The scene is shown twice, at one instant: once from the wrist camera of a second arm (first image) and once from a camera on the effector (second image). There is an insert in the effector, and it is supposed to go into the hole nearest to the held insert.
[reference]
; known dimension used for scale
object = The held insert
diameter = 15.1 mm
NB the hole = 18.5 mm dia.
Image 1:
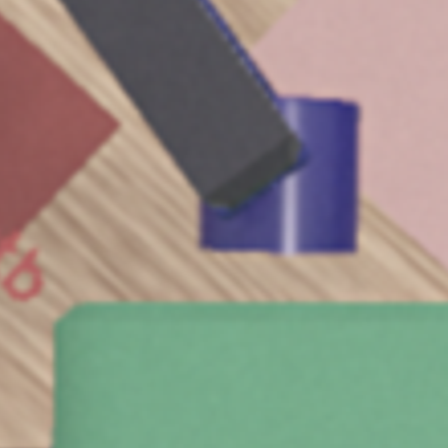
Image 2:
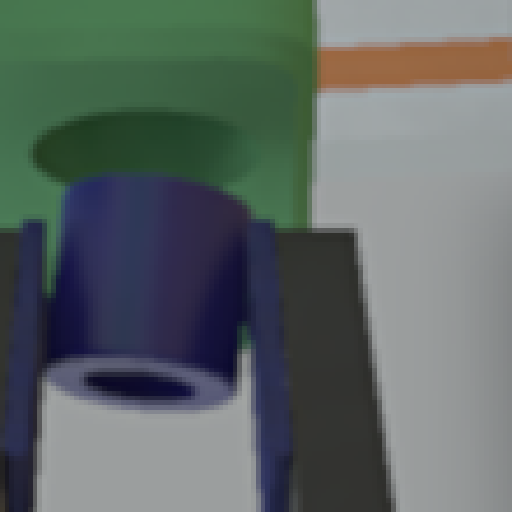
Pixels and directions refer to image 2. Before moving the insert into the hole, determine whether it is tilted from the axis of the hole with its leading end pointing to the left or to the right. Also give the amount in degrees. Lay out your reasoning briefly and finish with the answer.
Leading end at [158, 209]
10 mm back along its center line: [144, 333]
If it were straight, that would be at [158, 332]
The difference has a component of 13.2 px to the left
At about 13.23 px/mm, that's 13.2 / 13.23 = 1.0 mm
Its back end leans asin(1.0 / 10) = 6° that way, so its leading end points to the right
=> 6° right

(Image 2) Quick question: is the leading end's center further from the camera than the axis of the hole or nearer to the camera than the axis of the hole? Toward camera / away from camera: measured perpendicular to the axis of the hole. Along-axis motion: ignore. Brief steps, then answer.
Image 2: leading end at [158, 209], hole at [145, 156]
Image 1: leading end at [278, 251], hole at [316, 314]
Let g be the gap along the axis, d the offset away from image 2's camera, and s the offset to the right in image 2
s ≈ 1.0 mm
In image 2 it looks 4.1 mm out along the axis: 0.92 g + 0.39 d = 4.1
In image 1 it looks -3.5 mm across the axis (right is positive): 0.99 d + 0.13 s = -3.5
Solving: g = 6.0 mm, d = -3.7 mm
=> Nearer

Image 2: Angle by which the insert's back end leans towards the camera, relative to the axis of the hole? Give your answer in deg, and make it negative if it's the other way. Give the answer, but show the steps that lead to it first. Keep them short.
Leading end at [158, 209]
10 mm back along its center line: [144, 333]
If it were straight, that would be at [158, 332]
The difference has a component of 1.1 px further from the camera
At about 4.18 px/mm, that's 1.1 / 4.18 = 0.3 mm
Its back end leans asin(0.3 / 10) = 2° that way, so its leading end points nearer to the camera
=> -2

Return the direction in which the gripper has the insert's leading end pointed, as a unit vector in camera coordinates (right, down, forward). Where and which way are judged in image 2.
[0.10, -0.91, 0.39]

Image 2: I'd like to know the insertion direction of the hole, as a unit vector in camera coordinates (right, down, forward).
[0.00, -0.91, 0.42]

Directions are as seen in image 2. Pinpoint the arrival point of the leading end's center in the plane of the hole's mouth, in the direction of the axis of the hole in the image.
[158, 137]

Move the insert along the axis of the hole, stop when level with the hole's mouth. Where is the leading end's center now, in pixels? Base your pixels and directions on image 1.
[278, 315]

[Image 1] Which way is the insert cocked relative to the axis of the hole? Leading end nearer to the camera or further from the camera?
Further

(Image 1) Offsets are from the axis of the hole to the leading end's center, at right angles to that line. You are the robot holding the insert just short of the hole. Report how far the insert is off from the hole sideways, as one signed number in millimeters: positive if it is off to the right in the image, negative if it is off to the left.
-3.5 mm

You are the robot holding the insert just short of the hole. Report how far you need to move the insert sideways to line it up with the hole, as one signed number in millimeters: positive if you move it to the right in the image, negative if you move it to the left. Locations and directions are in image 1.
+3.5 mm
